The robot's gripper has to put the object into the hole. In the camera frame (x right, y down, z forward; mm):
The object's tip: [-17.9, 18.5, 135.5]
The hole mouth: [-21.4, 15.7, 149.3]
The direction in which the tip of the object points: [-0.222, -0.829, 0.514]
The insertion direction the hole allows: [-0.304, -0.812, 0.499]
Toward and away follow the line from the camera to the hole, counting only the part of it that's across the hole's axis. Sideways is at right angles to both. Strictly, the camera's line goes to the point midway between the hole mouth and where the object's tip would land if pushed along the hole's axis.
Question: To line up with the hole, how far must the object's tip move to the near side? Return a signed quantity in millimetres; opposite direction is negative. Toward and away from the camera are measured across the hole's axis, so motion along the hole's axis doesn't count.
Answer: -10.2
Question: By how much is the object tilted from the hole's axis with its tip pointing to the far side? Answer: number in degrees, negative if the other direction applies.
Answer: 0
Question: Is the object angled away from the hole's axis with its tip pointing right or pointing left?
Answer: Right
